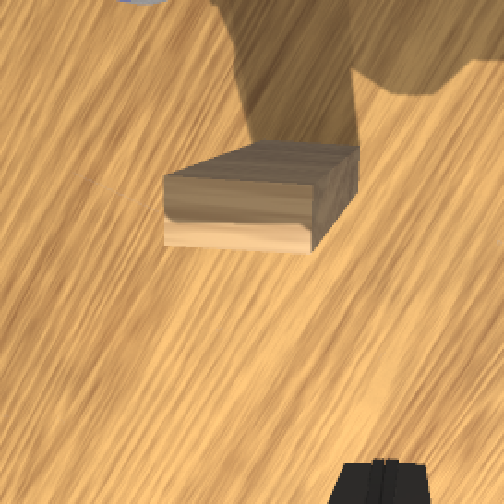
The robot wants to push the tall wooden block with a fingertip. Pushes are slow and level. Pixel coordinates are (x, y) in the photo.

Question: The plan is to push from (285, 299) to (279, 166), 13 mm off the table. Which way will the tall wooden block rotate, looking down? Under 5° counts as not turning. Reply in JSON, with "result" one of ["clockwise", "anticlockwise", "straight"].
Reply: {"result": "clockwise"}

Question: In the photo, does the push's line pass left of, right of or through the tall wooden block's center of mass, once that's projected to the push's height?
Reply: Left of it

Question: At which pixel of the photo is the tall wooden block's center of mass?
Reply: (282, 185)

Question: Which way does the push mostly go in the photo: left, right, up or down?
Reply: up
